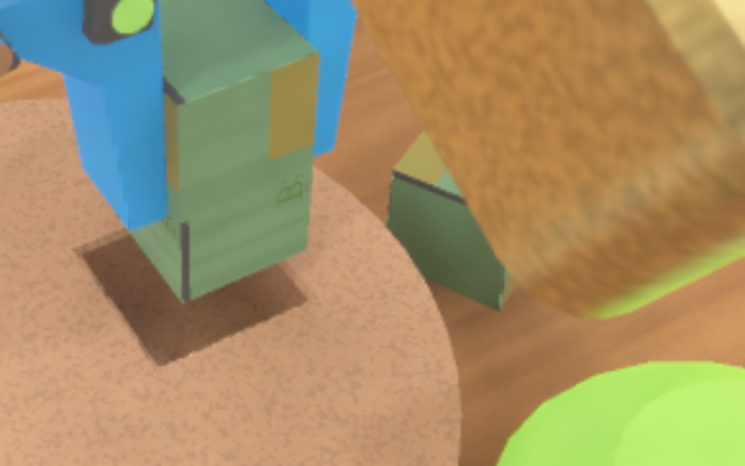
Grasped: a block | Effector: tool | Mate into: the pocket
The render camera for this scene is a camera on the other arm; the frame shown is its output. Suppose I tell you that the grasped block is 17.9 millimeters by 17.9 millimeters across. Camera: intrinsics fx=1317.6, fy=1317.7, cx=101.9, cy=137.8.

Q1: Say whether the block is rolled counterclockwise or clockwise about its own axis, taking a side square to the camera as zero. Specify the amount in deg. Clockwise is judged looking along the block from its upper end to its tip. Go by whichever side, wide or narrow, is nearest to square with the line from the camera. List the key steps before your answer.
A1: Across its tip, its midline runs from [147, 257] to [269, 207]
Square to the camera, that would run from [139, 232] to [279, 232]
So it's rolled about 30° counterclockwise
So: counterclockwise, 30°

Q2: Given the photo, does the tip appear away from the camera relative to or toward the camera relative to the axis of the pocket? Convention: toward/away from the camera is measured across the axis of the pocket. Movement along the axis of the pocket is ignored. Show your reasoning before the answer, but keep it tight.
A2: Tip at [209, 232], pocket at [192, 272]
Gap along the axis ≈ 4.7 mm
Pushed straight in, it lands at [209, 257]
Its miss has a component of 15.3 px away from the camera
Scale that way ≈ 5.67 px/mm
Offset = 15.3 / 5.67 = 2.7 mm
So: away

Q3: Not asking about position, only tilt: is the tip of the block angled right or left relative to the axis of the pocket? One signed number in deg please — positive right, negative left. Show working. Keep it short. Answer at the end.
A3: Tip at [209, 232]
30 mm back along its center line: [208, 45]
If it were straight, that would be at [208, 45]
The difference has a component of 0.2 px left
At about 8.9 px/mm, that's 0.2 / 8.9 = 0.0 mm
Its upper end leans asin(0.0 / 30) = 0° that way
So: 0

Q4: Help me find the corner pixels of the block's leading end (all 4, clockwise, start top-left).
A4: [115, 214], [233, 167], [307, 250], [182, 304]

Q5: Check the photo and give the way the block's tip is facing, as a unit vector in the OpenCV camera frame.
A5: [0.06, 0.75, 0.66]
